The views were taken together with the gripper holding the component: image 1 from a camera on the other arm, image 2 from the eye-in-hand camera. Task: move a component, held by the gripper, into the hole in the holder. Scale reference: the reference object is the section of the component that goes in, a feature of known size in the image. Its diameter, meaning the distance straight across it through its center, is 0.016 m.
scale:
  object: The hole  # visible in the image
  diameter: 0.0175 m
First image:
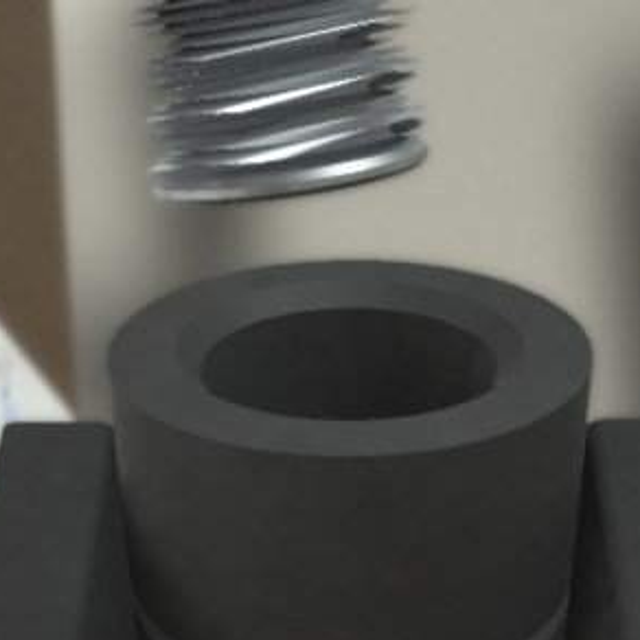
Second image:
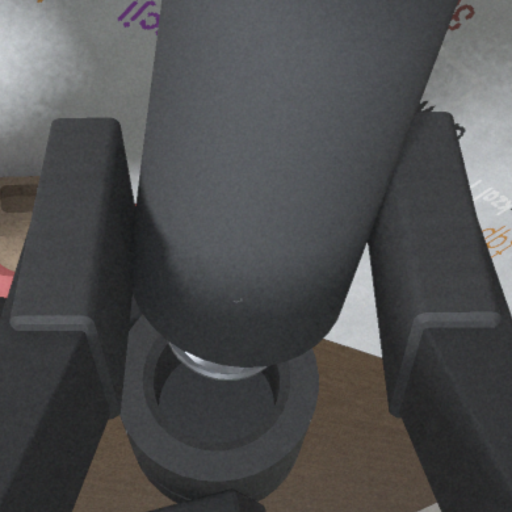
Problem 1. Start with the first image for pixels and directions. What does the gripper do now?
Tilt the component's back end 7 degrees right and 9 degrees toward the camera, pivoting on its leading end. Move the component 3.1 mm right and 1.7 mm toward the camera. Then guide it straight in.
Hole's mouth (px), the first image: (349, 342)
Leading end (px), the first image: (291, 178)
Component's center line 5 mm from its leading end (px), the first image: (278, 83)
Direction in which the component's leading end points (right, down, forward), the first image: [0.13, 0.90, 0.42]
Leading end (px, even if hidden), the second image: (223, 328)
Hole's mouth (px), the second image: (216, 376)
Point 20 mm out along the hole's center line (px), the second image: (216, 320)
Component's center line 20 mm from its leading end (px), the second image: (247, 235)
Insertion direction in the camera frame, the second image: [-0.01, 0.48, 0.88]
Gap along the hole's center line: 9.0 mm
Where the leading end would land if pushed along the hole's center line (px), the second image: (223, 353)
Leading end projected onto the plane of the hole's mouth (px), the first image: (295, 332)

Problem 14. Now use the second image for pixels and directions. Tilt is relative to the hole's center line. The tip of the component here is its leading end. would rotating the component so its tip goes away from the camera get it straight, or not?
yes

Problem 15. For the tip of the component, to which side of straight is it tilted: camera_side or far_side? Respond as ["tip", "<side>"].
["tip", "camera_side"]
